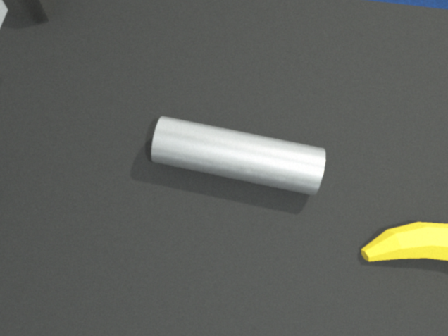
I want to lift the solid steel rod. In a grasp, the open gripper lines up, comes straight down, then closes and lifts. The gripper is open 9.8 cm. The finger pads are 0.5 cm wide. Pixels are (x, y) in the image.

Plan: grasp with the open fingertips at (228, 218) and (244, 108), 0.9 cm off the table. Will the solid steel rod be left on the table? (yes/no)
no
